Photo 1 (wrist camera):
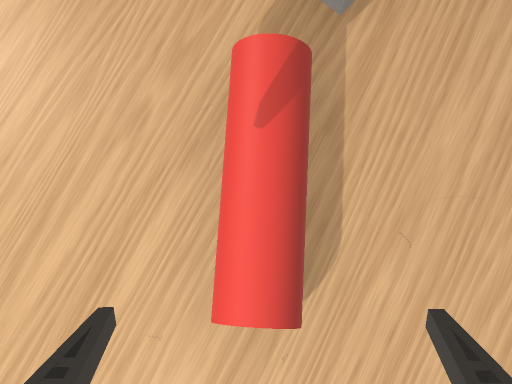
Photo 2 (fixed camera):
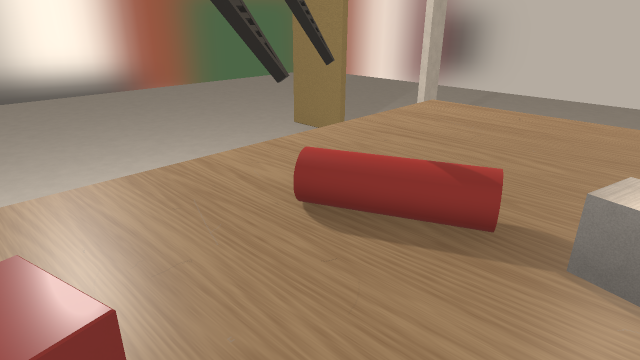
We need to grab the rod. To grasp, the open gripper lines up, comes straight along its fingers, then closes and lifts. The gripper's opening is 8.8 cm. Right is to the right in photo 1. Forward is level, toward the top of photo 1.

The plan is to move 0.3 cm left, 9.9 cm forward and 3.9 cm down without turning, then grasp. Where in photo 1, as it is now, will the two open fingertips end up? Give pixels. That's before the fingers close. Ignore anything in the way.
[154, 61] and [369, 59]

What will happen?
The fingers miss it, and close on air.
